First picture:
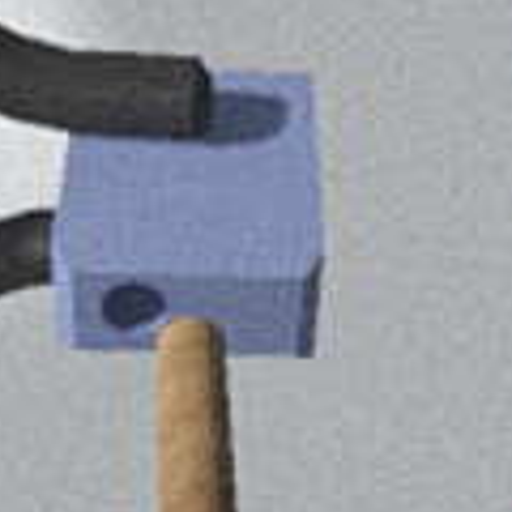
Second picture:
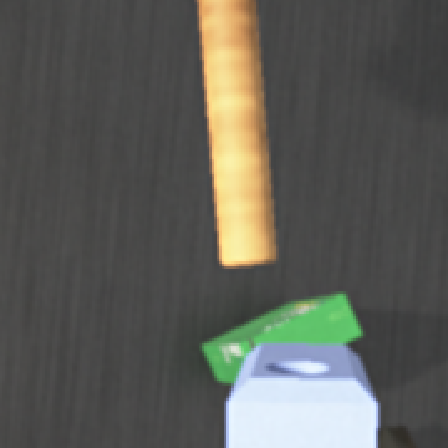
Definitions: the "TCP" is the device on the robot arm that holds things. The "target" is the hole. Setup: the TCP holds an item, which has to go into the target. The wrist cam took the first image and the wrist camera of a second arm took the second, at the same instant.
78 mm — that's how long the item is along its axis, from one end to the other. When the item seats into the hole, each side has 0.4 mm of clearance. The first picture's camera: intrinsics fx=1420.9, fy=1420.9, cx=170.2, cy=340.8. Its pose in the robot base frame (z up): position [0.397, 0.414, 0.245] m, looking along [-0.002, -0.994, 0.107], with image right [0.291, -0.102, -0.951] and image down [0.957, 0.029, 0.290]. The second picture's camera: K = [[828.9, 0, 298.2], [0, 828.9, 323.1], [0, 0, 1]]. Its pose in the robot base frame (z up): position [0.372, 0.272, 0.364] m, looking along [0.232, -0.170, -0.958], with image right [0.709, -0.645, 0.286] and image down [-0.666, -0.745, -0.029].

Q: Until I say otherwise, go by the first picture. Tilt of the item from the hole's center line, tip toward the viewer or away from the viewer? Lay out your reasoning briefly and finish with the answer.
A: If it were straight, the item would be seen about 43° from end-on
It's seen about 38° from end-on
Its back end leans 43 - 38 = 5° toward the viewer, so its tip points away from the viewer
Answer: Away
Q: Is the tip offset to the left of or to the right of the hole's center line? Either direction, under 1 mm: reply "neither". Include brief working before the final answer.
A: Tip at (191, 341), hole at (134, 308)
Gap along the axis ≈ 12.2 mm
Pushed straight in, it lands at (194, 267)
Its miss has a component of 57.1 px to the right
Scale that way ≈ 8.8 px/mm
Offset = 57.1 / 8.8 = 6.5 mm
Answer: Right
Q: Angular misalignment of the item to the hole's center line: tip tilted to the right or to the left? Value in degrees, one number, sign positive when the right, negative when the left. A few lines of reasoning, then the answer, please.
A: Tip at (191, 341)
20 mm back along its center line: (196, 470)
If it were straight, that would be at (185, 484)
The difference has a component of 10.2 px to the right
At about 10.53 px/mm, that's 10.2 / 10.53 = 1.0 mm
Its back end leans asin(1.0 / 20) = 3° that way, so its tip points to the left
Answer: -3
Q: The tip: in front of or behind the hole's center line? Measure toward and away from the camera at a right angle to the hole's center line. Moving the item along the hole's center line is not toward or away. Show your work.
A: The first picture: tip at (191, 341), hole at (134, 308)
The second picture: tip at (249, 264), hole at (296, 367)
Let g be the gap along the axis, d the offset away from the first picture's camera, and s the offset to the right in the first picture
s ≈ 6.5 mm
In the first picture it looks 3.0 mm out along the axis: 0.67 g + 0.75 d - 0.02 s = 3.0
In the second picture it looks 13.2 mm out along the axis: 0.98 g - 0.01 d + 0.18 s = 13.2
Solving: g = 12.2 mm, d = -6.7 mm
Answer: In front
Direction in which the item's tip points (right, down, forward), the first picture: [-0.01, -0.61, 0.79]
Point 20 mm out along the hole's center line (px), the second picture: (299, 203)
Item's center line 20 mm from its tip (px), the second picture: (236, 108)
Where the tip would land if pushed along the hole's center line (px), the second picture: (248, 357)
